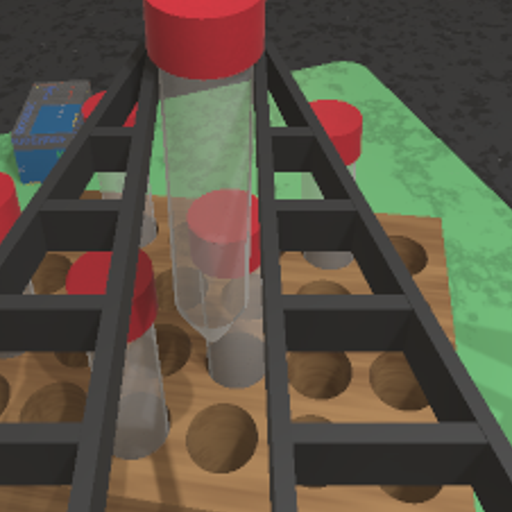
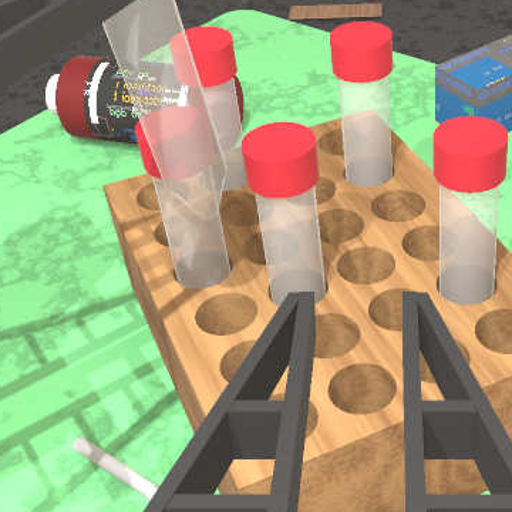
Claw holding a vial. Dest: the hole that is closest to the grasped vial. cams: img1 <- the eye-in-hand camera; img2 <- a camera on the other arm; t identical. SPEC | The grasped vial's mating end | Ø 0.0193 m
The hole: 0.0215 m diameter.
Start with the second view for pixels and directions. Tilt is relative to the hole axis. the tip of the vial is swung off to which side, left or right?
right
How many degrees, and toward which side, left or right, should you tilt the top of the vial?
6 degrees, right
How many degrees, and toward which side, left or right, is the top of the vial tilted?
6 degrees, left
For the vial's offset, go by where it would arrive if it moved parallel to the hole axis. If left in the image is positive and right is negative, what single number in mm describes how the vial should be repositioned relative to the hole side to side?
+1 mm
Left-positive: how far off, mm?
-1 mm
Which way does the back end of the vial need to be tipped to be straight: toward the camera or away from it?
The back end needs to be tipped away from the camera.
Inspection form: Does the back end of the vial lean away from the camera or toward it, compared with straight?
The back end leans 6° toward the camera.
